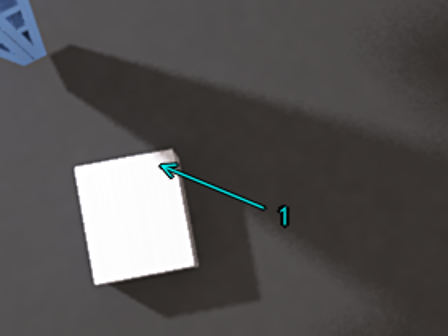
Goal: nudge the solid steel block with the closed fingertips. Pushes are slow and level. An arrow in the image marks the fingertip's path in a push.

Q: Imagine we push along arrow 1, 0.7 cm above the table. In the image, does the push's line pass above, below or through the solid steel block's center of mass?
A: Above it

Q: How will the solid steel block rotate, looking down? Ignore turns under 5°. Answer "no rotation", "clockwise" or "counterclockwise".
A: counterclockwise
